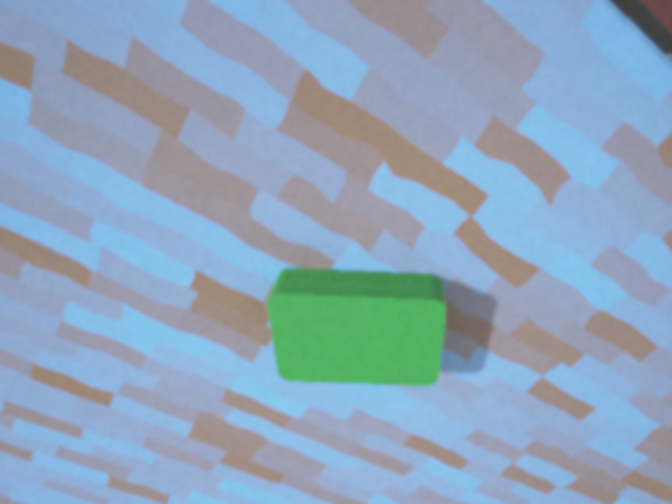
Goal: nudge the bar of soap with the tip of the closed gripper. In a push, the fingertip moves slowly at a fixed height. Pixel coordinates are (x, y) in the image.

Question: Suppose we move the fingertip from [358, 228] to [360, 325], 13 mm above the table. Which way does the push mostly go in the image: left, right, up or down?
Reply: down

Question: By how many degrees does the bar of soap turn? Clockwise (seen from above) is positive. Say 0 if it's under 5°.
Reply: 0
